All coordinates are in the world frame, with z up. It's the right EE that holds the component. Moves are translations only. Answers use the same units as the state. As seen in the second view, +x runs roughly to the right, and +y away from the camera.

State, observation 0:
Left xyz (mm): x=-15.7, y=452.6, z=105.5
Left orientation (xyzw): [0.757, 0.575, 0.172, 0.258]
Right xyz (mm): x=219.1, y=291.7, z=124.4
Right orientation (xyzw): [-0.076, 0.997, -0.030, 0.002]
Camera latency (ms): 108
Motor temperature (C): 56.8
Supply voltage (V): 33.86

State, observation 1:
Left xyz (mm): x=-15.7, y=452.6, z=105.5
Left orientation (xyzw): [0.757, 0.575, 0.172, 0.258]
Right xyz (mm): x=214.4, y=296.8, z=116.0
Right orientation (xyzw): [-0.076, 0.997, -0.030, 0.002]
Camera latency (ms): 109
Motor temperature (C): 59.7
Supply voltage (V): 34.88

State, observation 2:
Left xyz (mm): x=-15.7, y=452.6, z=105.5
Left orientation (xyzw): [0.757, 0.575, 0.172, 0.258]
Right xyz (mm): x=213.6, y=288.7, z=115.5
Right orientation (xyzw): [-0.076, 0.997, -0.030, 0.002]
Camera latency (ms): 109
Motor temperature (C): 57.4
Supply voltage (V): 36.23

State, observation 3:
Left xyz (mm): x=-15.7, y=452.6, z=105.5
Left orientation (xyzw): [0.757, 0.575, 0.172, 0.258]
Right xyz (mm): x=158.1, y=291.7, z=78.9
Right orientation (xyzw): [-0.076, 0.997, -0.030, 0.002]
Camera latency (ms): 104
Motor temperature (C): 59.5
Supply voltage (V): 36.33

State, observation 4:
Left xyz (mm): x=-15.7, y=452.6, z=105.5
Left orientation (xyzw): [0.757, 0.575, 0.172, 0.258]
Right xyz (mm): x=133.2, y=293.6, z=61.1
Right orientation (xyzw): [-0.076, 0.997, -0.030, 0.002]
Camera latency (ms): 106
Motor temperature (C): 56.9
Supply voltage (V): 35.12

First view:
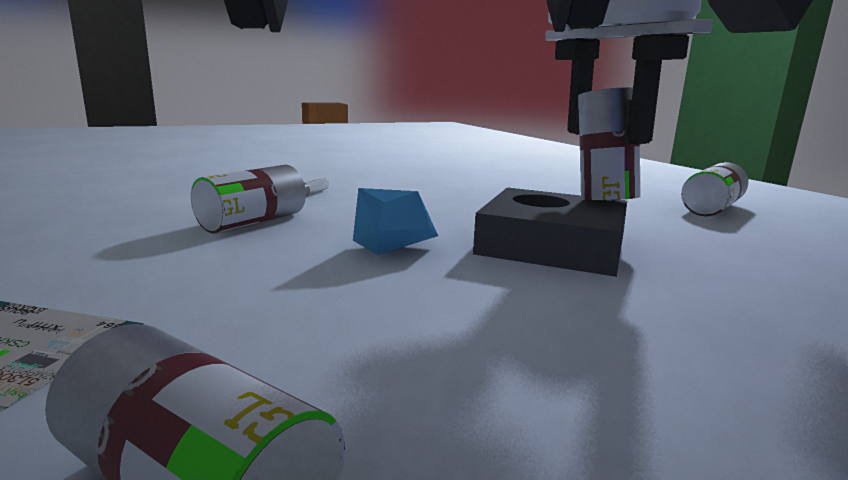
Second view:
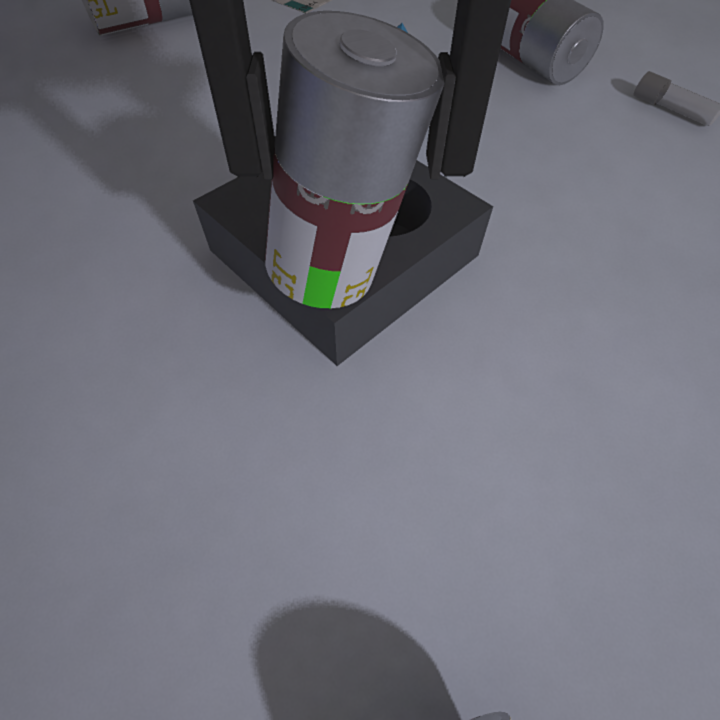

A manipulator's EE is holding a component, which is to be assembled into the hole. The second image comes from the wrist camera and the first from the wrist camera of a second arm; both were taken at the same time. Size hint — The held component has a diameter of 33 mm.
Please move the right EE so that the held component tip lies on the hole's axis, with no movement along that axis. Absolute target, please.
x=148.9, y=330.0, z=61.1
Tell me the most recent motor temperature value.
56.9 C
